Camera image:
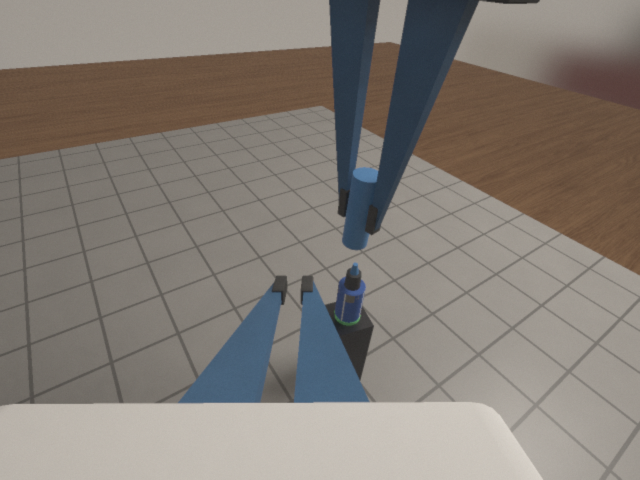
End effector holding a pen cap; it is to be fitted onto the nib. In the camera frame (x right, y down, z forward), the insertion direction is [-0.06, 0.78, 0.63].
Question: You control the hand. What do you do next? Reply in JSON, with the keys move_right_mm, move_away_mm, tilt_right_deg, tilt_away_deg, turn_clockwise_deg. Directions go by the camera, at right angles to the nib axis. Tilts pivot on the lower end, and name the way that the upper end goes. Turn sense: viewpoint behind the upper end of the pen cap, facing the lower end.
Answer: {"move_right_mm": 2.8, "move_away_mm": 1.7, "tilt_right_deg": -2, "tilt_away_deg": 2, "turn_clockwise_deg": 0}
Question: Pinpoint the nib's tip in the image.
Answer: (355, 264)
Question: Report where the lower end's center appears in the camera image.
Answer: (354, 242)
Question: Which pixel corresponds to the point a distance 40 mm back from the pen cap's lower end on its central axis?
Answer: (366, 183)
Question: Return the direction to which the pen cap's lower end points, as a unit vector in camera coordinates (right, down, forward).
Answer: [-0.08, 0.75, 0.65]
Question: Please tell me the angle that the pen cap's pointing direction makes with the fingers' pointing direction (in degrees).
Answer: 2 degrees
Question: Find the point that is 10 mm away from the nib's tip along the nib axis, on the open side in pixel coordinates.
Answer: (357, 252)
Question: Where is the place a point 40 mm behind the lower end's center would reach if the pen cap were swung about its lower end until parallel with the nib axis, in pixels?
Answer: (363, 181)
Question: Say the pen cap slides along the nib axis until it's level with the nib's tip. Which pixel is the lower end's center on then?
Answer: (350, 265)
